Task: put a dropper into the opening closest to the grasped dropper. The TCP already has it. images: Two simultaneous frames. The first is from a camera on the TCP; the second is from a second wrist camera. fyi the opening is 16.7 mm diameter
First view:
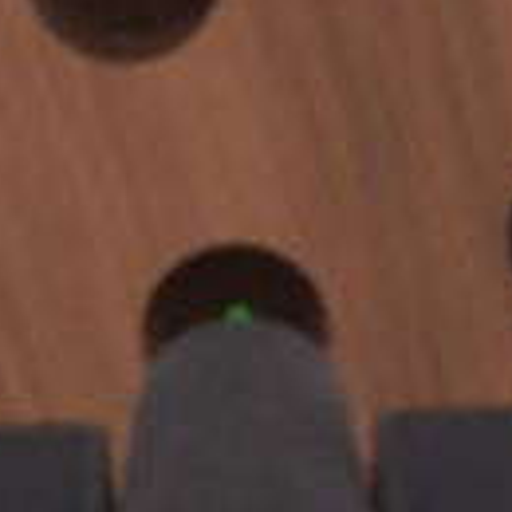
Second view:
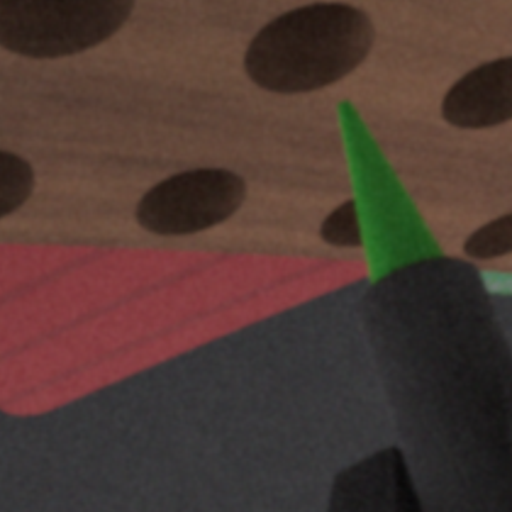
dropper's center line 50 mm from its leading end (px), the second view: (489, 486)
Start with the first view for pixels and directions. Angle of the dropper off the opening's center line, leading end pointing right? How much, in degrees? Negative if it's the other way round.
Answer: 0
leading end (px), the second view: (344, 105)
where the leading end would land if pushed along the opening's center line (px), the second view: (326, 60)
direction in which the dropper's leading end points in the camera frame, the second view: [-0.31, -0.91, 0.28]
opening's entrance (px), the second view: (310, 49)
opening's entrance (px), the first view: (234, 337)
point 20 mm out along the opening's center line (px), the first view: (237, 407)
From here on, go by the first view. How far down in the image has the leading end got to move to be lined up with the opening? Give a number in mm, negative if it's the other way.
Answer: 3.6
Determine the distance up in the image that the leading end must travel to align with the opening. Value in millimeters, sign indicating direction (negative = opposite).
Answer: -3.6
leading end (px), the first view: (238, 319)
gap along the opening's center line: 7.5 mm
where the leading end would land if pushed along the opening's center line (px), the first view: (237, 297)
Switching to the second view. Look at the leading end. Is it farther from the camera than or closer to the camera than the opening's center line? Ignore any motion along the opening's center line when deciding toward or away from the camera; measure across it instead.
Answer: farther
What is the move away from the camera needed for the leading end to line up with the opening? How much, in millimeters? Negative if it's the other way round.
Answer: -3.3
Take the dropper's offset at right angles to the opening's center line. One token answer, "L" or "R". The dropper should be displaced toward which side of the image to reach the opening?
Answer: L
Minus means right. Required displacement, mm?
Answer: 1.5 mm
